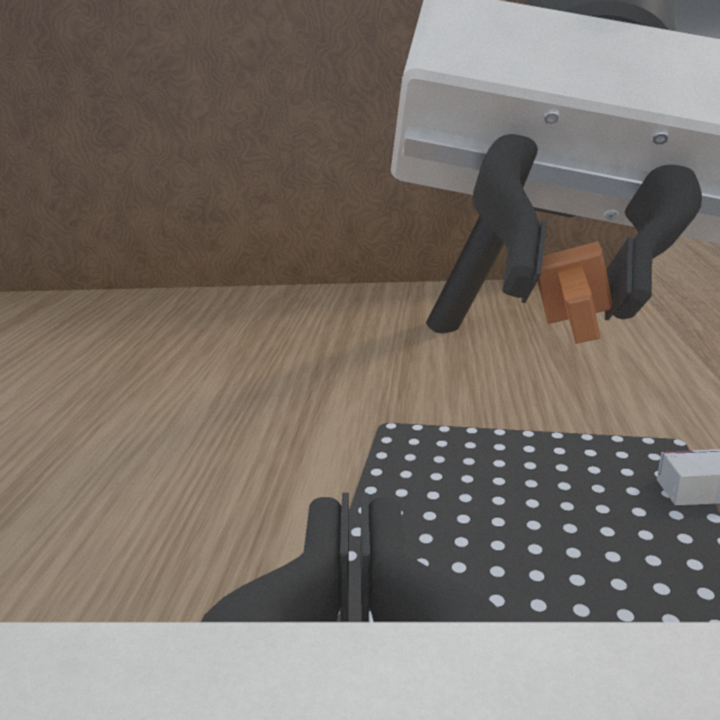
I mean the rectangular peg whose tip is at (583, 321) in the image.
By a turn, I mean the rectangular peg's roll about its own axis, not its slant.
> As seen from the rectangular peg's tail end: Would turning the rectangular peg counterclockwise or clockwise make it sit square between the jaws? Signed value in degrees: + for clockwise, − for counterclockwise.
-29
